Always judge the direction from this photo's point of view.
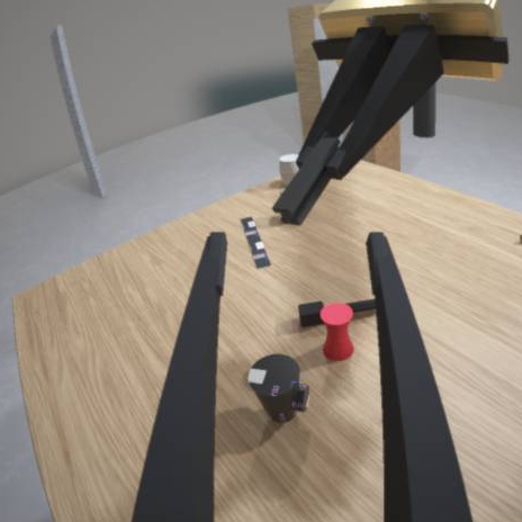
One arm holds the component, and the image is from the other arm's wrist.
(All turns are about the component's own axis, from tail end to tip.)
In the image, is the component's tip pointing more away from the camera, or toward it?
toward
